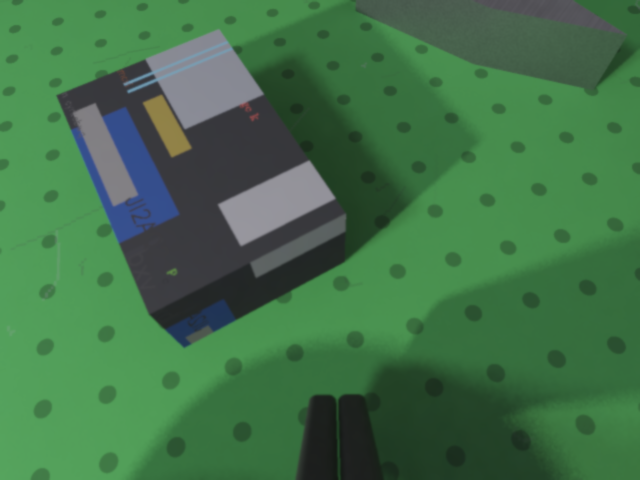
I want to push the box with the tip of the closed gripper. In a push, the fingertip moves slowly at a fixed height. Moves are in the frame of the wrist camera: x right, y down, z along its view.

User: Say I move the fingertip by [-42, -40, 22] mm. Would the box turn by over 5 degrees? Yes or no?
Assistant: Yes

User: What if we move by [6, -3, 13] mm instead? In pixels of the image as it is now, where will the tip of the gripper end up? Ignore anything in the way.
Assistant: [364, 394]
